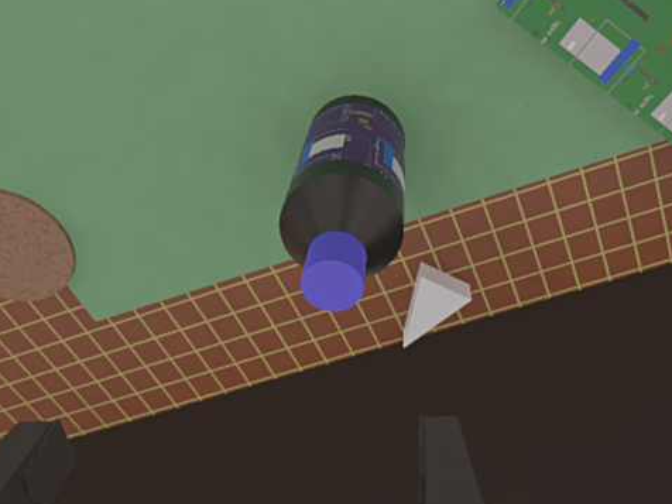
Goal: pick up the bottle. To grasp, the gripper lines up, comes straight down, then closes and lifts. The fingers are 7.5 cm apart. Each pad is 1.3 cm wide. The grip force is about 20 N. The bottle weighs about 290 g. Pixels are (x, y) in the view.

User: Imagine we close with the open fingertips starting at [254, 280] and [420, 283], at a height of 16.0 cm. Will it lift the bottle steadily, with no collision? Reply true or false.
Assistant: true
